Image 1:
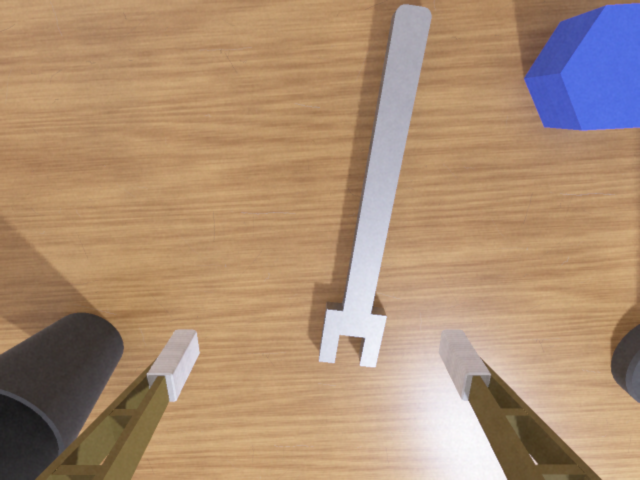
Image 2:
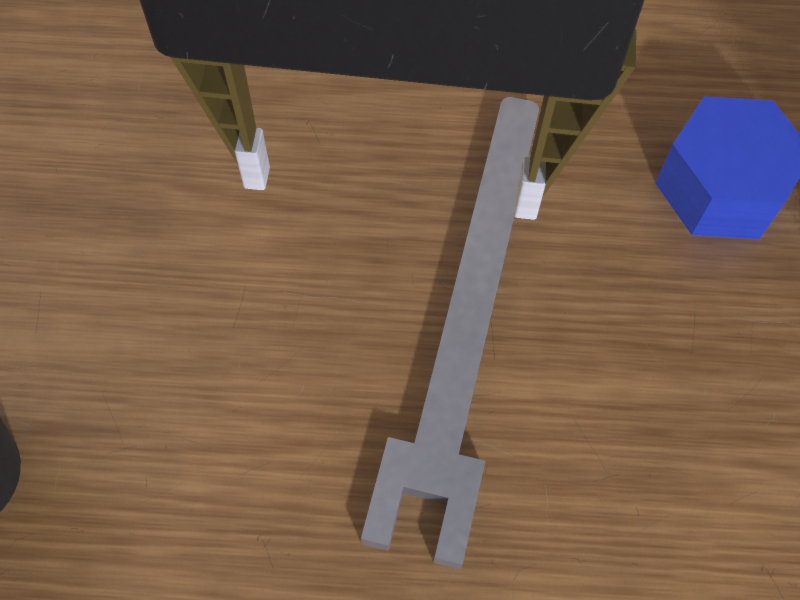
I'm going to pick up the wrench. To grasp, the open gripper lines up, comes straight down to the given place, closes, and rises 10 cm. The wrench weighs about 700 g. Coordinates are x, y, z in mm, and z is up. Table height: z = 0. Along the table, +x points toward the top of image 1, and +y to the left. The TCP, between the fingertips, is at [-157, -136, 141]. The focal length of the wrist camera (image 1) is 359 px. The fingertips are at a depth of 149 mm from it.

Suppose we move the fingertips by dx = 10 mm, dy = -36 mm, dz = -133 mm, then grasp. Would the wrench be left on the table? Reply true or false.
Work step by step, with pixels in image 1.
Open fingertips: [300, 221] and [433, 221]
Their height above the table: 8 mm
Way in: clear.
The fingers overlap it by 5 mm from their tips.
Width at the pads: 23 mm
Once gripped, the pads press on it about 5° from head-on.
Weight: about 700 g
Center of mass: [371, 229], 6 mm horizontally from the middle of where it's gripped
The pads can hold that.
Answer: false

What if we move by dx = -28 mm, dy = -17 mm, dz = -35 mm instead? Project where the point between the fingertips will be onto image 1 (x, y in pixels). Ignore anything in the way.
[350, 345]

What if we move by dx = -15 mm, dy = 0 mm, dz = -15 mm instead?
[319, 348]
